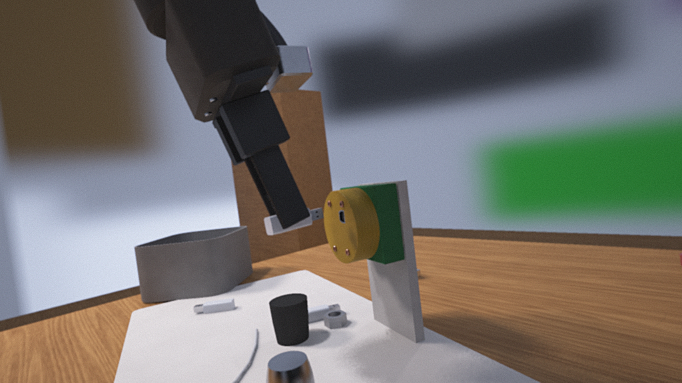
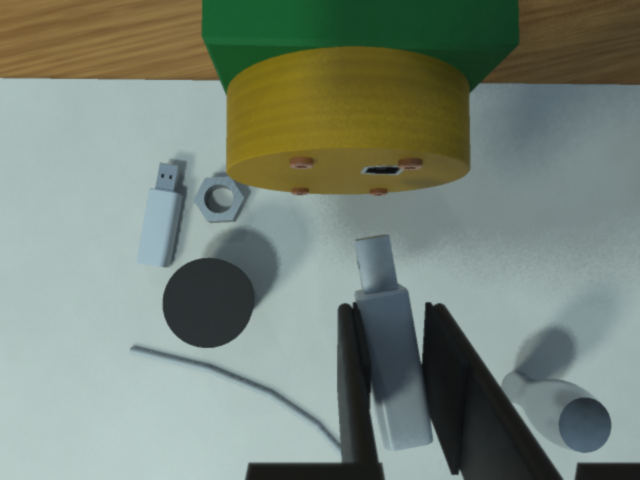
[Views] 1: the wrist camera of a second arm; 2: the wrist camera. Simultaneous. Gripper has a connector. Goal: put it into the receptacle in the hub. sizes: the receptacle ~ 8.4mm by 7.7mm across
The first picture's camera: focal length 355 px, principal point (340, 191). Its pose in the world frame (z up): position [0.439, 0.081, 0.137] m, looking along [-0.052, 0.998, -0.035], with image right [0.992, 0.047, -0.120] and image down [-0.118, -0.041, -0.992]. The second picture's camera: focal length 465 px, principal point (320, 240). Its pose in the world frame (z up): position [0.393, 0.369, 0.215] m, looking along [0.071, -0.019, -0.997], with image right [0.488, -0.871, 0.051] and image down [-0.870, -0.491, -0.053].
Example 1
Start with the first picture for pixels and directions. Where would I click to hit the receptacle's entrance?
(341, 216)

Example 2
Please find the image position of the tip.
(320, 212)

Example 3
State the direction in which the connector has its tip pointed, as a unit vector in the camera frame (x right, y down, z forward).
[0.79, -0.18, 0.59]

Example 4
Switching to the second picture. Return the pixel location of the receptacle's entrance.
(382, 170)

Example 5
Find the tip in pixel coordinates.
(370, 236)

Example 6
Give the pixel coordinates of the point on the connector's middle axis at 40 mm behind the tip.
(401, 412)

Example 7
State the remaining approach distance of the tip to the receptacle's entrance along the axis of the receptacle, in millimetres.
16.1 mm

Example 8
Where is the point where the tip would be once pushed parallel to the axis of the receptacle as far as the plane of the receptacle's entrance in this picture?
(369, 165)

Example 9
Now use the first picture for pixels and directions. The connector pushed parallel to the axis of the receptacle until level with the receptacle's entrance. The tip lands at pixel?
(338, 210)

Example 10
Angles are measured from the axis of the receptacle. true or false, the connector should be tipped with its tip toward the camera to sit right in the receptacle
true

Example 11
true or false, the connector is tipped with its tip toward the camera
false

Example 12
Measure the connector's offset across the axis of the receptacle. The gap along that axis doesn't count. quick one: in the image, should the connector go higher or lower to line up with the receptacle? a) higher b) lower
b

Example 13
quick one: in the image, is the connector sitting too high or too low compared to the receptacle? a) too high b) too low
a

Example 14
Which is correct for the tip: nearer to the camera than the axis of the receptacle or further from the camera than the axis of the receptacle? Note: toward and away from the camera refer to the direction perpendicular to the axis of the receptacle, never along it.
Further

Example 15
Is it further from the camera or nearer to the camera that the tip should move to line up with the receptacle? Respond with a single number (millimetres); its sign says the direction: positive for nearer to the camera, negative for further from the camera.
3.3

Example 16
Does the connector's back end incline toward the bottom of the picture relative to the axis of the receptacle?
Yes

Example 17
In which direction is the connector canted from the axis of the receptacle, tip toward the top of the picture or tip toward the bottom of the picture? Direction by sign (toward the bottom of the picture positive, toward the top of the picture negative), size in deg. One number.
-4

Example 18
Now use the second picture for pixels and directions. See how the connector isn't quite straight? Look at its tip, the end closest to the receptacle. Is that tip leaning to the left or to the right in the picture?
Left

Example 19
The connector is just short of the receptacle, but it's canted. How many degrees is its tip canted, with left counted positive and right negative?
+10°
